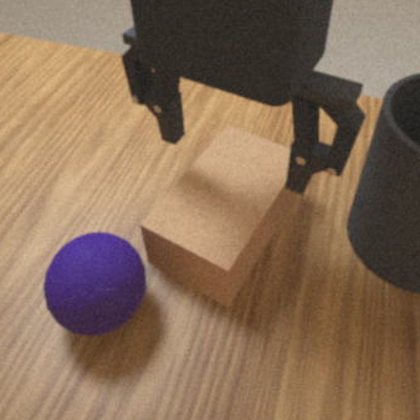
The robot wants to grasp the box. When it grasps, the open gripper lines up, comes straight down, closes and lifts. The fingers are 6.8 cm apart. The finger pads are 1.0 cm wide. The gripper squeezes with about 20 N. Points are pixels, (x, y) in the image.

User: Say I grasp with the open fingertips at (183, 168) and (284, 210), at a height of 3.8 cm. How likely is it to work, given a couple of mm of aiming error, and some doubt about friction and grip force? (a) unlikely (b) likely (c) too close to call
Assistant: c
